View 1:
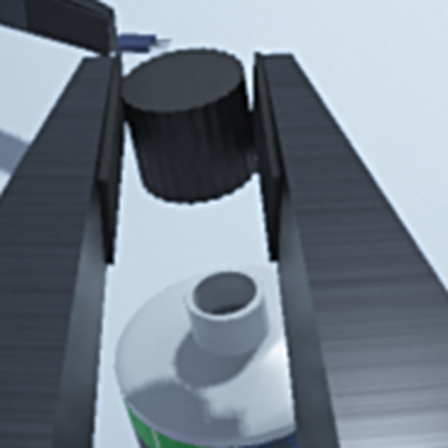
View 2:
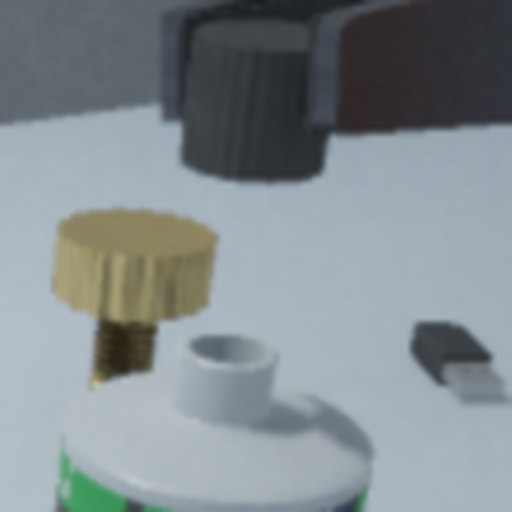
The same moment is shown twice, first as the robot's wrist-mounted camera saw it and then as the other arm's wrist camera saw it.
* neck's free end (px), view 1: (224, 292)
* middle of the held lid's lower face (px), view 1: (199, 168)
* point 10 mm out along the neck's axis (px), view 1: (217, 259)
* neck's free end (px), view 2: (228, 348)
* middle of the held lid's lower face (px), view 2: (251, 164)
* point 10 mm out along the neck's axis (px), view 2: (236, 295)
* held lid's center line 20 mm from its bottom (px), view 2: (268, 41)
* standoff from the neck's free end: 33.4 mm
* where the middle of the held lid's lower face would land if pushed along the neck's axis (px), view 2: (224, 349)
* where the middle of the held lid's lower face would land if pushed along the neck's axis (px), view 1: (225, 290)
